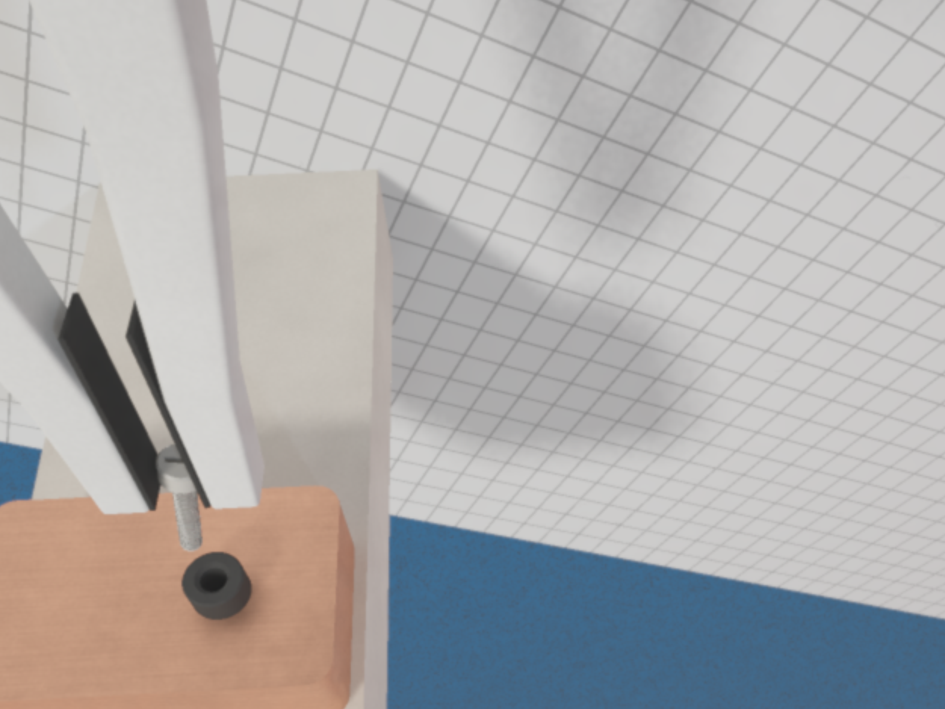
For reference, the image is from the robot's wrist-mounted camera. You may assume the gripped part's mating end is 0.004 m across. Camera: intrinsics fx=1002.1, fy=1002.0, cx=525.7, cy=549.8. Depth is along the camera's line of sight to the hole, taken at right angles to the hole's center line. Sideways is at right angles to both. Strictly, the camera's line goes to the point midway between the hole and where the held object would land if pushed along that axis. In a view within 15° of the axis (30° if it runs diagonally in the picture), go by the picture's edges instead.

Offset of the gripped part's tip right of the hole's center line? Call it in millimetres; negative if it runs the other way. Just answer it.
0.2
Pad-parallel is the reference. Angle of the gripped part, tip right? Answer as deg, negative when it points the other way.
-13
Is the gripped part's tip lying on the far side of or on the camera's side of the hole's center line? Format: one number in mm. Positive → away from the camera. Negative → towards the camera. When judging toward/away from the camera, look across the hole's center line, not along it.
-1.2
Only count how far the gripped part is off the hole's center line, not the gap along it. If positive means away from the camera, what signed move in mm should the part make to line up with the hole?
+1.2 mm
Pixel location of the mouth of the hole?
x=212, y=577
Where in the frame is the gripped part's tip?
x=191, y=542
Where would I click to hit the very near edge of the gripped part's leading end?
x=196, y=550
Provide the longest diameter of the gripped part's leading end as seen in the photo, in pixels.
22
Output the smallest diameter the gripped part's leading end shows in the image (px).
18
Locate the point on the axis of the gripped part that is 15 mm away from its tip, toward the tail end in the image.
x=185, y=495
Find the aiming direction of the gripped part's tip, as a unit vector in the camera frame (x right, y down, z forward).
[-0.21, 0.51, 0.83]
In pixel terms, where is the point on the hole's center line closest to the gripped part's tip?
x=187, y=538
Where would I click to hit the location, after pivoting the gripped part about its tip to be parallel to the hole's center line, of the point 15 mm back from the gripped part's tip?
x=164, y=498
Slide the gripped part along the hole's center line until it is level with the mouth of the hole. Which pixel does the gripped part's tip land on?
x=216, y=581
